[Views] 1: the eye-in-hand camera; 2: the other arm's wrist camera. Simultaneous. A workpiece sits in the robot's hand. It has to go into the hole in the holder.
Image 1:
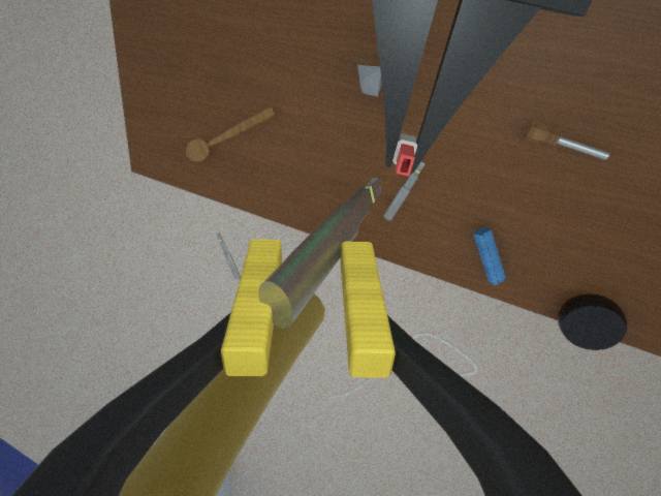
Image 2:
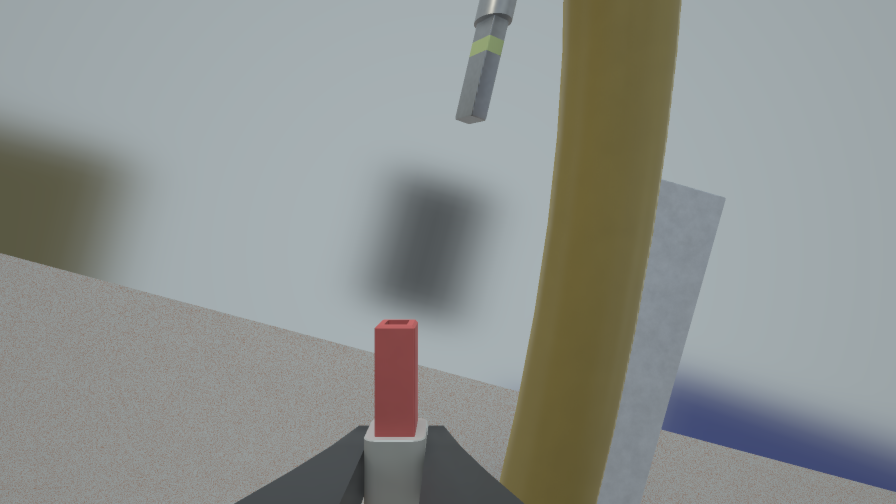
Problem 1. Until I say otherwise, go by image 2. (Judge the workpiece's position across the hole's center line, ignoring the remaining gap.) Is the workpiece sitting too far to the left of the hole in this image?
No
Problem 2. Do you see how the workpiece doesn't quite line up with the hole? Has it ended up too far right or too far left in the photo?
It's ended up too far right.
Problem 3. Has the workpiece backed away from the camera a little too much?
No
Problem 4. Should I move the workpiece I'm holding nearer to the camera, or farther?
I should move it farther.
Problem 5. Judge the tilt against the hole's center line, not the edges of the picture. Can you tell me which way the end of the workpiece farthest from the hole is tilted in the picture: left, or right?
Right
